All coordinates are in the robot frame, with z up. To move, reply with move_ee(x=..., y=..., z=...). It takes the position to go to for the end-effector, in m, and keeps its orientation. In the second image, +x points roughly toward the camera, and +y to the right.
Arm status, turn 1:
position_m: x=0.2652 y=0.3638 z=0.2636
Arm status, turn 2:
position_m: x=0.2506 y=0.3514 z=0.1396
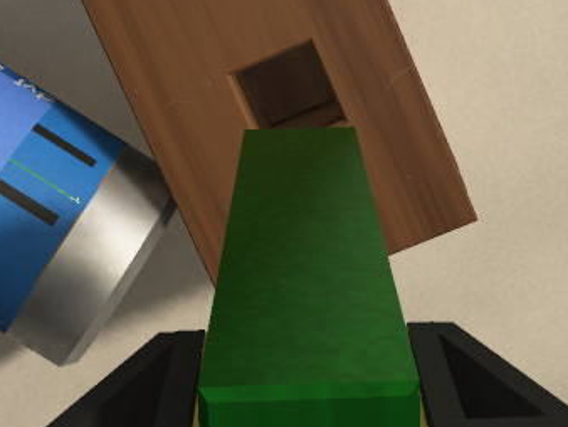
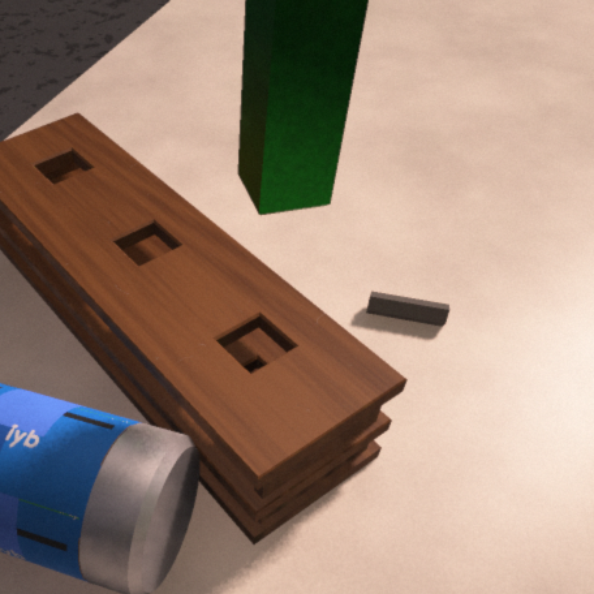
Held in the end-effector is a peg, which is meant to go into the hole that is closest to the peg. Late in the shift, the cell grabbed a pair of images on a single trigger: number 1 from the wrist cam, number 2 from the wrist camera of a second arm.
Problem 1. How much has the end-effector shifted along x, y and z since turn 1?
x=-0.0146 y=-0.0124 z=-0.1240
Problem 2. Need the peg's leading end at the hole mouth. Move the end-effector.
move_ee(x=0.2505, y=0.3476, z=0.1014)
